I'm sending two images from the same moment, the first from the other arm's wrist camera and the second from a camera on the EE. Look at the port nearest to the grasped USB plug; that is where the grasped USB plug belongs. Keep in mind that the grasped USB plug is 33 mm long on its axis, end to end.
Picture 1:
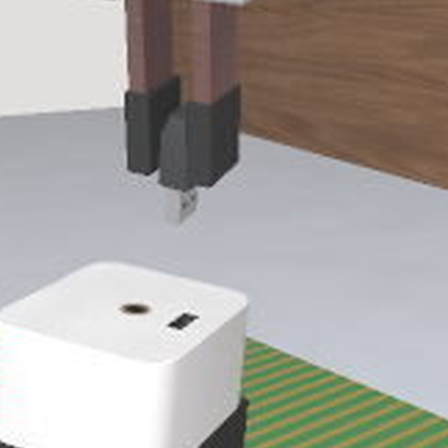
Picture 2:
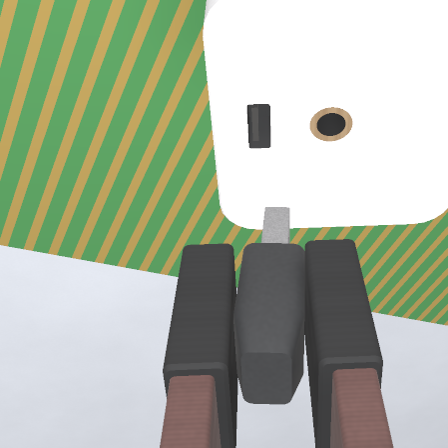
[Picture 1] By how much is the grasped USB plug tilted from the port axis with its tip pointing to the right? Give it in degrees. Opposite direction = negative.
1
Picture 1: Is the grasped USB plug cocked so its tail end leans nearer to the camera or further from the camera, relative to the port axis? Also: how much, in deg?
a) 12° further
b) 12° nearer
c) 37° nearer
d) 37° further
b
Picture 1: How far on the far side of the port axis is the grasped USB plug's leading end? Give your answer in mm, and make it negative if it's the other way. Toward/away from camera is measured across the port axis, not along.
0.4
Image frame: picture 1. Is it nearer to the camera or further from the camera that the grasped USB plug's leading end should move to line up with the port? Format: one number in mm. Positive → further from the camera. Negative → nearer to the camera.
-0.4
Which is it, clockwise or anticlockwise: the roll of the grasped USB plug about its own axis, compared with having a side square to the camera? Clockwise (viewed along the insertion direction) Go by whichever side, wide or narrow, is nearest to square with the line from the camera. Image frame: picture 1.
Clockwise
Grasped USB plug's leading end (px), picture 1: x=180, y=215
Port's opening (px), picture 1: x=182, y=321
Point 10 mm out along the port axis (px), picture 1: x=185, y=290
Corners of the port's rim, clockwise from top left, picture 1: x=165, y=326, x=184, y=312, x=199, y=316, x=181, y=330
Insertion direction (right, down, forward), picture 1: [-0.09, 0.96, 0.27]
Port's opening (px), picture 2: x=259, y=126
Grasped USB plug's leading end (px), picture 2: x=277, y=233
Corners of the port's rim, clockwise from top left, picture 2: x=246, y=104, x=270, y=103, x=271, y=147, x=249, y=148
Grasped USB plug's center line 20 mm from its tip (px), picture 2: x=272, y=310
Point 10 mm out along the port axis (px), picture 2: x=259, y=155
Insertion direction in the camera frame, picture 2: [-0.04, -0.64, 0.77]
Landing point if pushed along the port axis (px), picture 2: x=272, y=123
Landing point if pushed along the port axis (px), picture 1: x=172, y=320
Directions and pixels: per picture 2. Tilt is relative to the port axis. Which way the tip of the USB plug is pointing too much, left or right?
It points too much to the right.
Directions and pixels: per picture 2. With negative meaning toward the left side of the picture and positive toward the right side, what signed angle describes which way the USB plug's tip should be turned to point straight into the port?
-4°
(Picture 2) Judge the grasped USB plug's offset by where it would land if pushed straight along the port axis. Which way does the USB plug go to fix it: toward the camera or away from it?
Away from the camera, 0.9 mm.
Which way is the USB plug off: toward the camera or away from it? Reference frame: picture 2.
Toward the camera, 0.9 mm.
